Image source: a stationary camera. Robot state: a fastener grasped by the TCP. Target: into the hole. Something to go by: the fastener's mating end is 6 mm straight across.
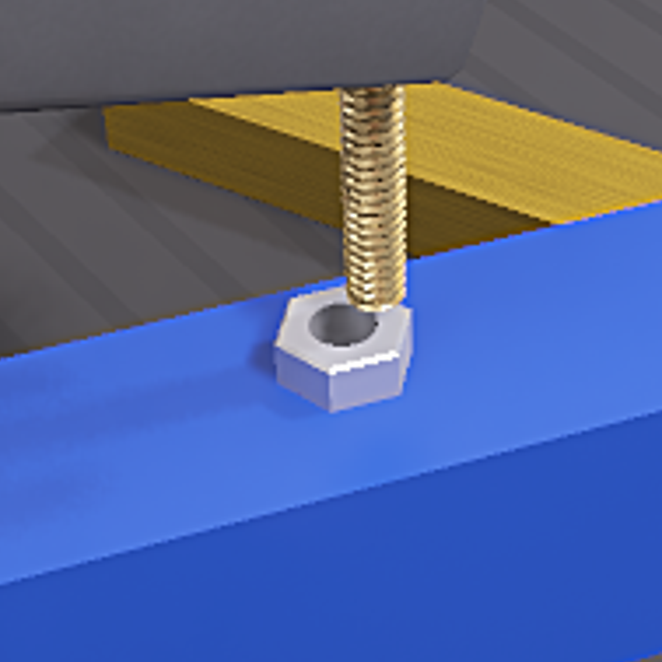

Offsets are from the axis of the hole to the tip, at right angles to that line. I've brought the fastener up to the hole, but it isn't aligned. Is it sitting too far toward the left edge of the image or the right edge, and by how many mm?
The right edge, 3.3 mm
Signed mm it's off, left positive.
-3.3 mm
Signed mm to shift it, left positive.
3.3 mm
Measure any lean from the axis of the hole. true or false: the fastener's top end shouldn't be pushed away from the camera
false
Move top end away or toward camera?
away
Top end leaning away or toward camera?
toward
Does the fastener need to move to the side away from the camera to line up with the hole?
No
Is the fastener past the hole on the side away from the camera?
Yes
